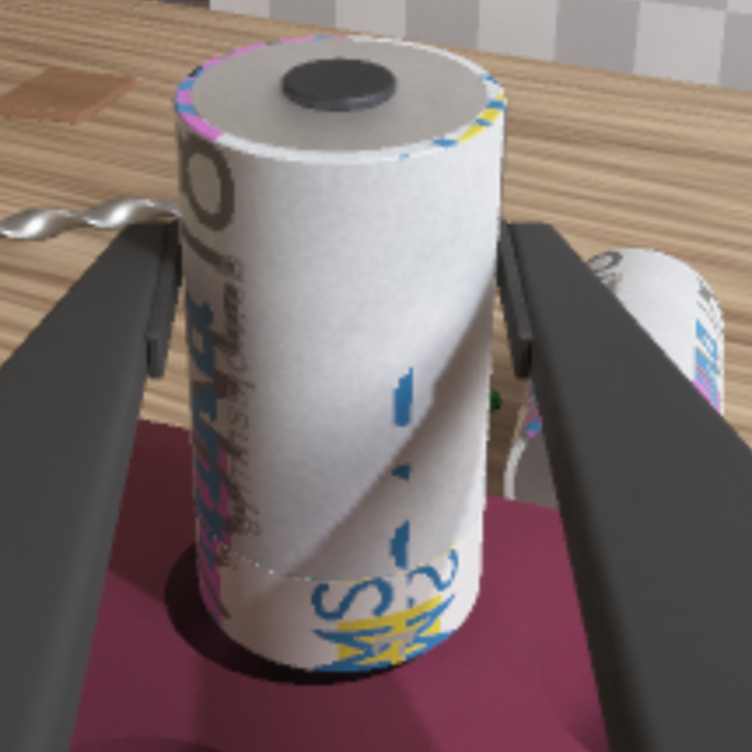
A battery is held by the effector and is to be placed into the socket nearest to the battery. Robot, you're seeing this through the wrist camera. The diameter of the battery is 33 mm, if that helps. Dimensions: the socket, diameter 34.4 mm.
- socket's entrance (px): (310,588)
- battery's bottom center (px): (339,570)
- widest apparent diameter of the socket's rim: 290 px
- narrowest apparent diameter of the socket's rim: 176 px
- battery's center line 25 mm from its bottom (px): (339,392)
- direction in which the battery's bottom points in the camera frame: [0.00, 0.91, 0.42]
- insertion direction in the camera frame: [-0.02, 0.94, 0.33]
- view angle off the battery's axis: 49°
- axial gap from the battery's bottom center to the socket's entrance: 2.6 mm
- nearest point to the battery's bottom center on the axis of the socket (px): (310,570)
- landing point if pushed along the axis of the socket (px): (338,589)
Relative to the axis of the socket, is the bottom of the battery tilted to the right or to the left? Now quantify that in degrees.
right, 1°
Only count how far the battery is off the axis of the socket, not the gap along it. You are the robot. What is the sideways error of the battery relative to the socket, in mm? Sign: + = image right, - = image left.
+3.4 mm
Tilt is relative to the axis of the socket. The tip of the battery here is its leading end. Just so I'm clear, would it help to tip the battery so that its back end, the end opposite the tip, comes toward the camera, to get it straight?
No
